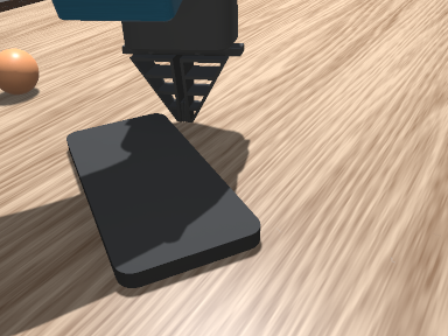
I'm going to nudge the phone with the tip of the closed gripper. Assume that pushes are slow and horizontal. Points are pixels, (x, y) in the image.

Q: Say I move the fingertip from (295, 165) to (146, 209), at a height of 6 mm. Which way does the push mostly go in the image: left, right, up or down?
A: left

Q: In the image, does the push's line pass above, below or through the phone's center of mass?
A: Below it

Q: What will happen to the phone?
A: It slides, and turns clockwise by about 30° (seen from above).
